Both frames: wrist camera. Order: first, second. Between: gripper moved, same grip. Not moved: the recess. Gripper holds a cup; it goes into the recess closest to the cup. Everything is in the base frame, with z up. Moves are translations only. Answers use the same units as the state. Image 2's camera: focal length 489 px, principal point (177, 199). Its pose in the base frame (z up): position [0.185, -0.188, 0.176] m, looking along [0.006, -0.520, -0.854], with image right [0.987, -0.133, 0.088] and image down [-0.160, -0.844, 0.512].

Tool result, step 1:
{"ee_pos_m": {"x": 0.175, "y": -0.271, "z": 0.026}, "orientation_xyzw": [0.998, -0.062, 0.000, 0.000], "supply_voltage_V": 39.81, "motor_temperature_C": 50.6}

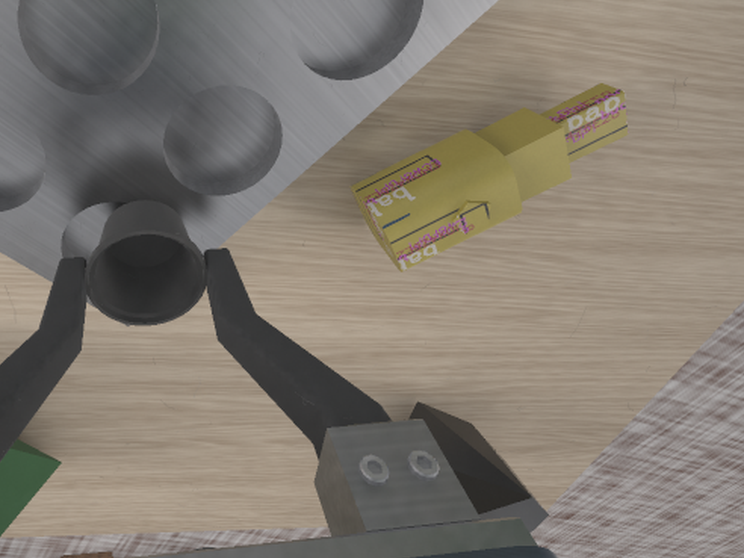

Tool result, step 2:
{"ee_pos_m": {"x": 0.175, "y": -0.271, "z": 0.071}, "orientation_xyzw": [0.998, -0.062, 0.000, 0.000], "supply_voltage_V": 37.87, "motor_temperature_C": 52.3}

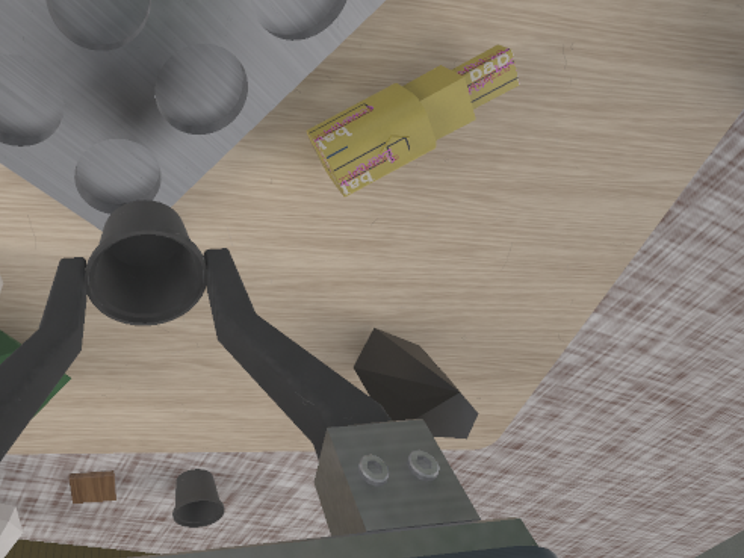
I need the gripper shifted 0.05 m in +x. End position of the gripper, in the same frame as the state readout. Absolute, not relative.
{"x": 0.225, "y": -0.271, "z": 0.071}
